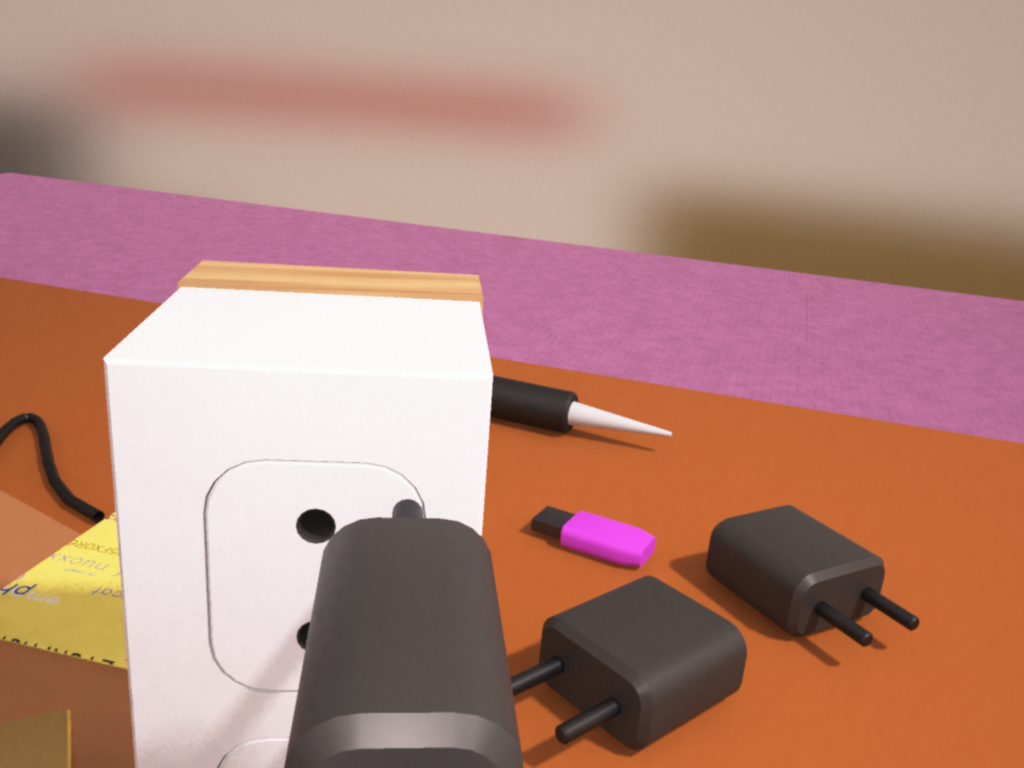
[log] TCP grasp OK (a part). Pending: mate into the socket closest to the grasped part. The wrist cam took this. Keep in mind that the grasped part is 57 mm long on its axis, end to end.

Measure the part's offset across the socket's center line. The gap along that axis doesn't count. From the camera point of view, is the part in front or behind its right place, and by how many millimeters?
In front, 5 mm
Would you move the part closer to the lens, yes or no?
No
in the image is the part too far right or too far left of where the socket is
too far right
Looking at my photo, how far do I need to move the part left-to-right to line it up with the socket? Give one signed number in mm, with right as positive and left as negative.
-13 mm
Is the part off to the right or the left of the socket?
It's off to the right.
